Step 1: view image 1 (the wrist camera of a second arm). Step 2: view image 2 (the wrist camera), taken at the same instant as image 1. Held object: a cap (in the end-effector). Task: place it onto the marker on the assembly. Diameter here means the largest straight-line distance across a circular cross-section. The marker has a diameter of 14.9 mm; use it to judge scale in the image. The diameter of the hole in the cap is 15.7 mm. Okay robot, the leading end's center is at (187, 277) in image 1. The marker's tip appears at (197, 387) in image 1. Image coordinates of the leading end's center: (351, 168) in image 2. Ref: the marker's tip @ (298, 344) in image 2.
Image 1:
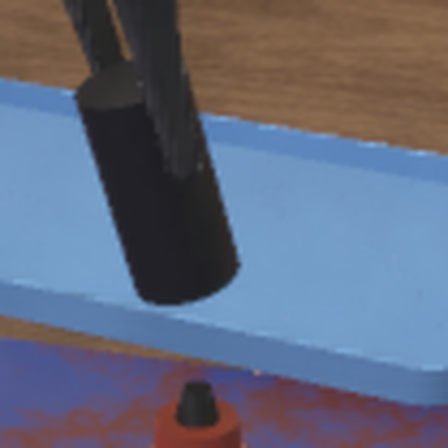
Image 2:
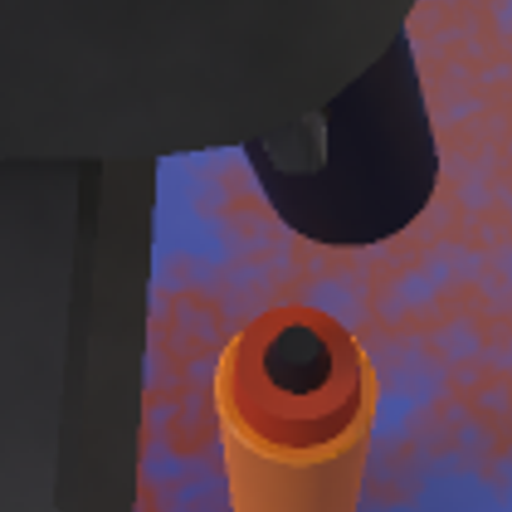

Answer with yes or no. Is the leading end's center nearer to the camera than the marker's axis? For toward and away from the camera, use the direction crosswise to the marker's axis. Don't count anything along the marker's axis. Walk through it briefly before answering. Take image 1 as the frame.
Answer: Image 1: leading end at (187, 277), marker at (197, 387)
Image 2: leading end at (351, 168), marker at (298, 344)
Let g be the gap along the axis, d the offset away from image 1's camera, and s the offset to the right in image 1
s ≈ -1.4 mm
In image 1 it looks 18.2 mm out along the axis: 0.86 g + 0.52 d = 18.2
In image 2 it looks 18.1 mm out along the axis: 0.35 g + 0.86 d - 0.37 s = 18.1
Solving: g = 11.7 mm, d = 15.7 mm
So: no

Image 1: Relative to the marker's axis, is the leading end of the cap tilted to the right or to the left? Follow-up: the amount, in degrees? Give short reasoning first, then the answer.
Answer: Leading end at (187, 277)
30 mm back along its center line: (140, 114)
If it were straight, that would be at (186, 106)
The difference has a component of 46.7 px to the left
At about 6.45 px/mm, that's 46.7 / 6.45 = 7.2 mm
Its top leans asin(7.2 / 30) = 14° that way, so its leading end points to the right
So: 14 deg right

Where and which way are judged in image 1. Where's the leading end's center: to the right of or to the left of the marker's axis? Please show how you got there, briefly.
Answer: Leading end at (187, 277), marker at (197, 387)
Gap along the axis ≈ 11.8 mm
Pushed straight on, it lands at (188, 339)
Its miss has a component of 8.8 px to the left
Scale that way ≈ 6.11 px/mm
Offset = 8.8 / 6.11 = 1.4 mm
So: left

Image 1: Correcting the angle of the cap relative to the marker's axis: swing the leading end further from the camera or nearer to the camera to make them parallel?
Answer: nearer
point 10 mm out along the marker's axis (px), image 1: (197, 332)
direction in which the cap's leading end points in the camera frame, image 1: [0.21, 0.82, 0.53]
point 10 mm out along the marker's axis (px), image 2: (299, 309)
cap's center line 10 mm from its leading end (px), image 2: (330, 111)
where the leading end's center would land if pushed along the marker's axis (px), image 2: (346, 219)
